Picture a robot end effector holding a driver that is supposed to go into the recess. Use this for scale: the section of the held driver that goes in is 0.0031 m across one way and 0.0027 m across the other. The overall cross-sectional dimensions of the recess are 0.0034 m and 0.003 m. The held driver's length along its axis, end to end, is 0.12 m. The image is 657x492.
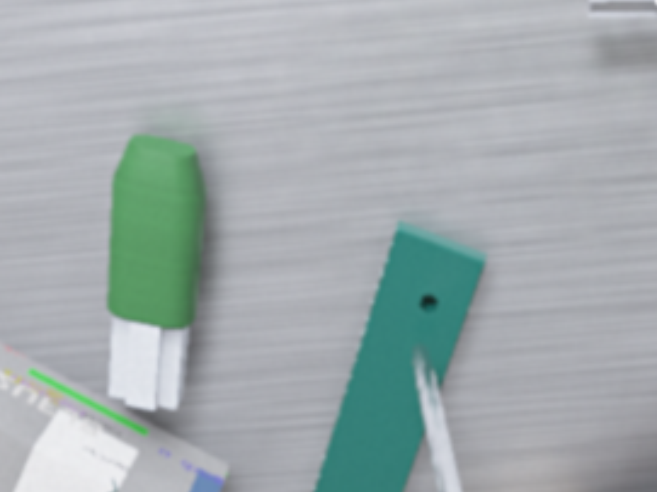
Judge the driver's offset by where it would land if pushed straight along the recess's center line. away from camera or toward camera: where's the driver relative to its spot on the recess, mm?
away from camera, 6.1 mm

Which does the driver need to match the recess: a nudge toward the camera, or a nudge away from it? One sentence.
It needs a nudge toward the camera.

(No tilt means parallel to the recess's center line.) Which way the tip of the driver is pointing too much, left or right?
It points too much to the left.
